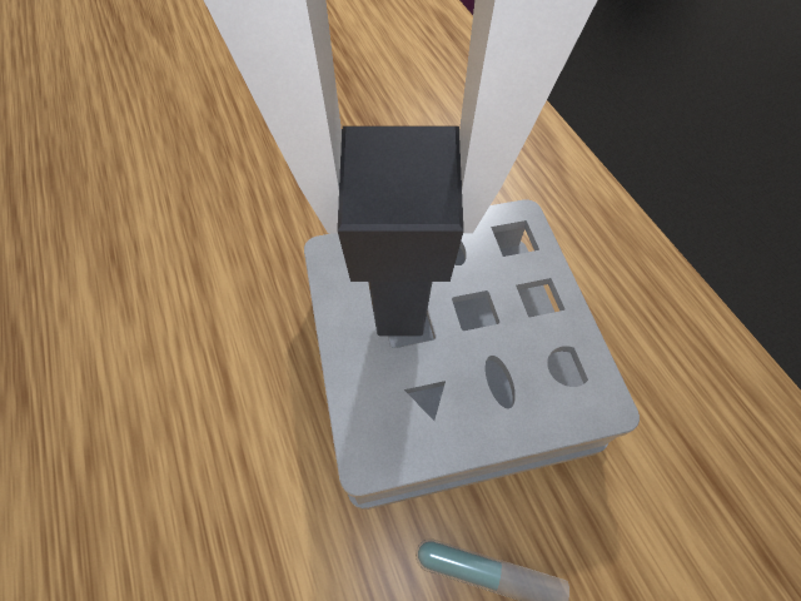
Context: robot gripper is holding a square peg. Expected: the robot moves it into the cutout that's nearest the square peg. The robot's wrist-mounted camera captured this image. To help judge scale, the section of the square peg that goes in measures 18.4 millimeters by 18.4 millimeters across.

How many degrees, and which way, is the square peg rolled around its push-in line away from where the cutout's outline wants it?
13° clockwise.
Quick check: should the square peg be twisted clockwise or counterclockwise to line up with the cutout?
counterclockwise
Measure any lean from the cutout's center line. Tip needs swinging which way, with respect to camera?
Toward the camera.
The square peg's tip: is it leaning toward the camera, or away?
away
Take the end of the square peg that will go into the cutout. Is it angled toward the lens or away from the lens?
Away from the lens
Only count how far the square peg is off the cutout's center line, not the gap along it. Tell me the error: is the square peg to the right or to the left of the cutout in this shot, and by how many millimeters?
To the left, 4 millimeters
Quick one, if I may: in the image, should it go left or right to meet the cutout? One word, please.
right
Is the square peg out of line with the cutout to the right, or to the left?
left
